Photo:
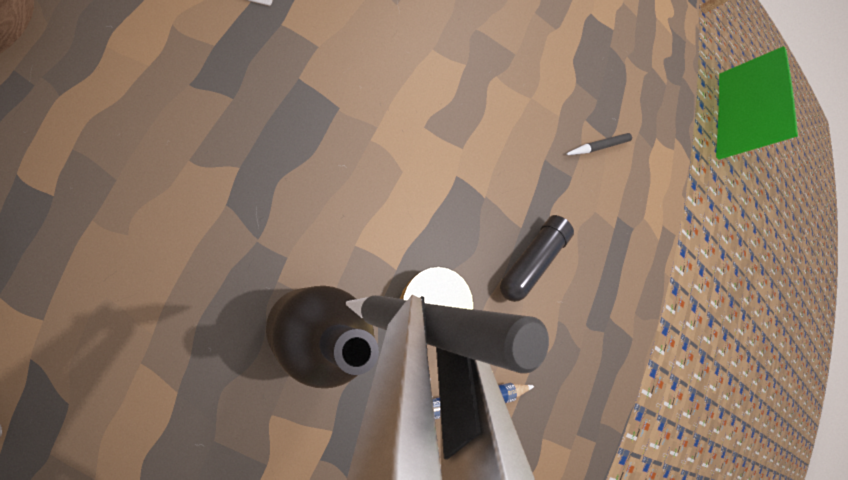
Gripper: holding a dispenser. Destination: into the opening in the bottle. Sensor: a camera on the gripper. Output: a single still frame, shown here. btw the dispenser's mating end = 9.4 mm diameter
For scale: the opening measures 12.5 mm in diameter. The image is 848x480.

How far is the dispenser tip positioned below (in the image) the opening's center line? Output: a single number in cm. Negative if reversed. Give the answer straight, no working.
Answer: -2.0
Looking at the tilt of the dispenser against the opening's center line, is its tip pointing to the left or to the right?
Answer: left
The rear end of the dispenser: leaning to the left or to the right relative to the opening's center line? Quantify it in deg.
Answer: right, 2°
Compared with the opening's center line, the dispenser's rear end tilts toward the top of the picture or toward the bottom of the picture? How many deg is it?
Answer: down, 3°
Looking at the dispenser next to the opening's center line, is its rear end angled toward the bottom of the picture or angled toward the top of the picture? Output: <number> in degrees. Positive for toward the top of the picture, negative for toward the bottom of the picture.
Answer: -3
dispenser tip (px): (348,303)
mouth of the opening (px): (356,352)
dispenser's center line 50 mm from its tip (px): (394,315)
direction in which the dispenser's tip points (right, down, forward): [-0.43, 0.07, 0.90]
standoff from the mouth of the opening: 0.3 cm
